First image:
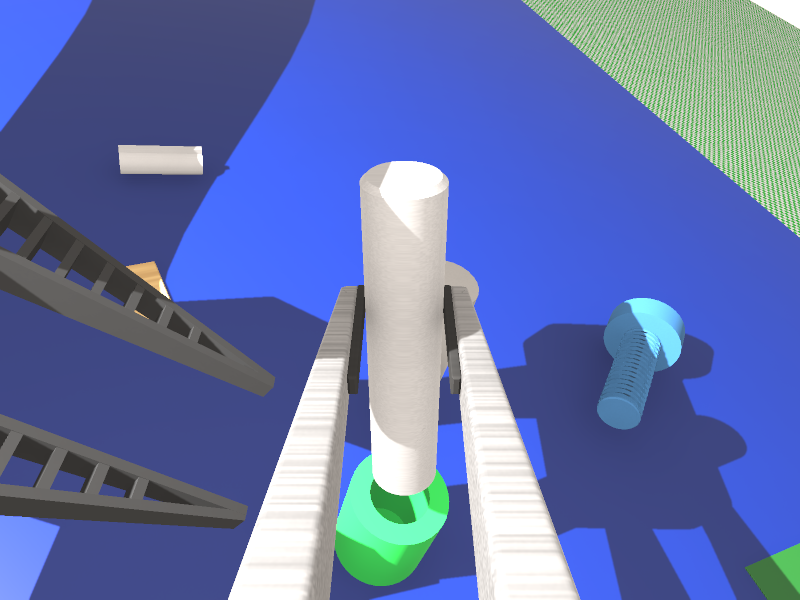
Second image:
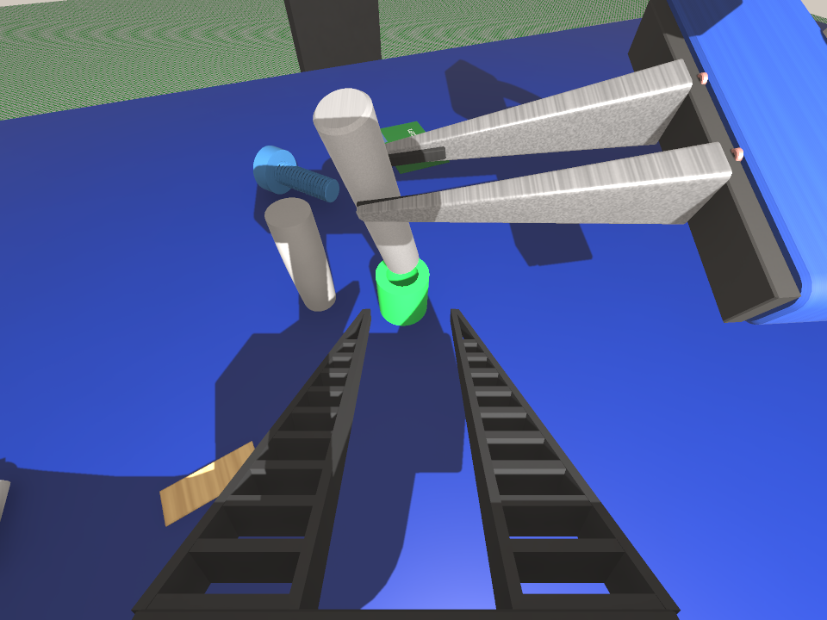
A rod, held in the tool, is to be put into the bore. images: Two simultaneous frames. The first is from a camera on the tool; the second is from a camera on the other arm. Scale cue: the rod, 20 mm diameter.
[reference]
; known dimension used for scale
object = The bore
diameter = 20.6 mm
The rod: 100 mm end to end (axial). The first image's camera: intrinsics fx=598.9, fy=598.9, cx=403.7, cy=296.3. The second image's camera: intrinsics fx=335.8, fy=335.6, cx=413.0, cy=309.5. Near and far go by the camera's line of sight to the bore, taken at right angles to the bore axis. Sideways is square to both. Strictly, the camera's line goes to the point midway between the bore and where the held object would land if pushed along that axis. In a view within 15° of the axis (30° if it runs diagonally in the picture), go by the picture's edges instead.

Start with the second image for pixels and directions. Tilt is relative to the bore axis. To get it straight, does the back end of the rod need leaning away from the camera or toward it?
Away from the camera

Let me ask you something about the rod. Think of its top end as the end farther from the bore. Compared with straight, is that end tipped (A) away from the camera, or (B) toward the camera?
B
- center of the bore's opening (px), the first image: (400, 494)
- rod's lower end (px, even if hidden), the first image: (404, 471)
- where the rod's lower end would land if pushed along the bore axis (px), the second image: (402, 276)
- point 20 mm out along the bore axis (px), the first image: (414, 464)
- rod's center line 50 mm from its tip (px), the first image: (404, 349)
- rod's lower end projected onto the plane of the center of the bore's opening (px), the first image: (393, 494)

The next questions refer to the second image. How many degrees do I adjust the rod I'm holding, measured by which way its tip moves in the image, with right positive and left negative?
-10.6°

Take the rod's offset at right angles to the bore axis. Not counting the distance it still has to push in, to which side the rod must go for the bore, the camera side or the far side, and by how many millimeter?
To the far side, 2.3 mm.

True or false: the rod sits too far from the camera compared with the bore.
False

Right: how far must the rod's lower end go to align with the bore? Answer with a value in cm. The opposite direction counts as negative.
-0.03
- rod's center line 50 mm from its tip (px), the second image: (380, 206)
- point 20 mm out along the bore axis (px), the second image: (401, 251)
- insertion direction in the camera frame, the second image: [-0.01, 0.56, 0.83]
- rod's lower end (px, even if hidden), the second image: (402, 259)
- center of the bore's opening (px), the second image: (402, 273)

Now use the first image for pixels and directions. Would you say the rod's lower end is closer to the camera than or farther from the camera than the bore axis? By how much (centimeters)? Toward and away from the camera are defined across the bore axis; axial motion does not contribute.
closer, 0.12 cm
